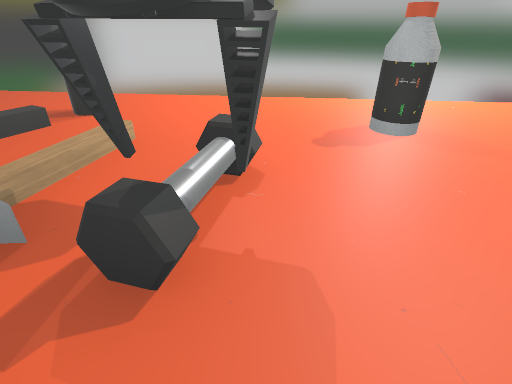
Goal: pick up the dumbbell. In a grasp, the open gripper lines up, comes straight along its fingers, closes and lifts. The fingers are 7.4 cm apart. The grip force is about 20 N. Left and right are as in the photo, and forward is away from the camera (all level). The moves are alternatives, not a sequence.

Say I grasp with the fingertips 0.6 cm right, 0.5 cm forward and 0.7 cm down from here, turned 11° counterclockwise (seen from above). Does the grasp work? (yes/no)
no

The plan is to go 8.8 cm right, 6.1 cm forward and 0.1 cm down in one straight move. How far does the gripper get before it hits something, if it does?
About 7.1 cm

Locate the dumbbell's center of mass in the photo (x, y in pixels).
(197, 176)

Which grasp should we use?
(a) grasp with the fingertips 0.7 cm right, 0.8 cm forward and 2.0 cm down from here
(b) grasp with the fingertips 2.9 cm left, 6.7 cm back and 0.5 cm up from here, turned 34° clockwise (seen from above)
(a)

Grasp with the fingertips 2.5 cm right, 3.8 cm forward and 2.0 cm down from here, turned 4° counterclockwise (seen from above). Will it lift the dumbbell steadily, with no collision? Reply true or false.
false

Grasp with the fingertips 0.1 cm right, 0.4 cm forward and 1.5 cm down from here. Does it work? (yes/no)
yes

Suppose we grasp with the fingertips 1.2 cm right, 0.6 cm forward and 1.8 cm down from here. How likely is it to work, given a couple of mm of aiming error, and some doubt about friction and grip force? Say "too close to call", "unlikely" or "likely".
likely
